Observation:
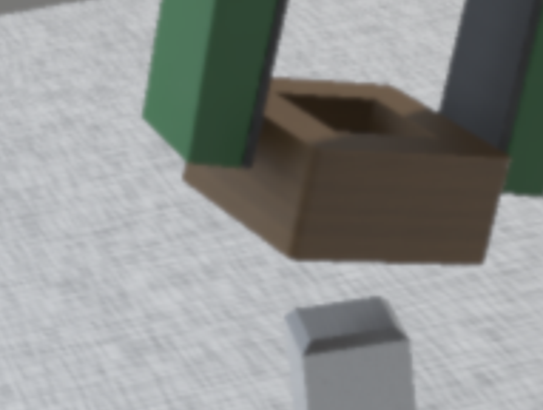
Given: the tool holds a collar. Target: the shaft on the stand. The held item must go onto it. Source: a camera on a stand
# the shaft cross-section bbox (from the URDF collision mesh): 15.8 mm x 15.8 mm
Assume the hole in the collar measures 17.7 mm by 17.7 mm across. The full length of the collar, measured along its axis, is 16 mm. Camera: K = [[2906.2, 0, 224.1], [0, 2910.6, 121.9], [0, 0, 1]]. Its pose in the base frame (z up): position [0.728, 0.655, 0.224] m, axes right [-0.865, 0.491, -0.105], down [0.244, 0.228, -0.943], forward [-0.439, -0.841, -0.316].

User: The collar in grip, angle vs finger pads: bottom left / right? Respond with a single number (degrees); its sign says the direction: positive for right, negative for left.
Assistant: 0
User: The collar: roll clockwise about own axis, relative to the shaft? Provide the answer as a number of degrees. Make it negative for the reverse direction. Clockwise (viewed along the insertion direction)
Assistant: -20
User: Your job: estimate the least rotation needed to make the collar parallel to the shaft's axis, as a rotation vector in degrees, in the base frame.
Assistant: [6, 17, 0]
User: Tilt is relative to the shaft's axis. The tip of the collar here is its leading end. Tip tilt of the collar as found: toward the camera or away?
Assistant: As found, the tip is tilted 3° toward the camera.
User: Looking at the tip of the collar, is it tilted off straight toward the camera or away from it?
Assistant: Toward
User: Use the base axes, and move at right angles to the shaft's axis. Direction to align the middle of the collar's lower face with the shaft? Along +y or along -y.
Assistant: +y
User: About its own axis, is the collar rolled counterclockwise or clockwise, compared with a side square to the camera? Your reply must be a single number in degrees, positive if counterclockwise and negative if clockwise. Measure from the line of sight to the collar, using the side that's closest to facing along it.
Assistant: 35
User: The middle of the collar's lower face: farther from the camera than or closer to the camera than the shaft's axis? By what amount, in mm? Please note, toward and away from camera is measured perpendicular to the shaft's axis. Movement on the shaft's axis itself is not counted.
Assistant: 3.6 mm farther
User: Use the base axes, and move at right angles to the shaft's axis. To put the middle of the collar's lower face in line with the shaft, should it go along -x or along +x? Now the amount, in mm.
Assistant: 1.2 mm +x
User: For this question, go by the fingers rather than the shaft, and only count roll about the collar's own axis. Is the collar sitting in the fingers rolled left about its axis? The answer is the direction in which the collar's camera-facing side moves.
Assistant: no
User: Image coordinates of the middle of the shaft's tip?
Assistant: (344, 317)
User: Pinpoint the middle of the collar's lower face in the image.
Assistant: (330, 222)
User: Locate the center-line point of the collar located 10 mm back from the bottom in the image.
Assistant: (345, 157)
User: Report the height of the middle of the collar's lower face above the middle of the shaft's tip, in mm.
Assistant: 13.4
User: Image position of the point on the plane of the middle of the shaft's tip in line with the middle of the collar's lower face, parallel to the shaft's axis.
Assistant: (339, 308)
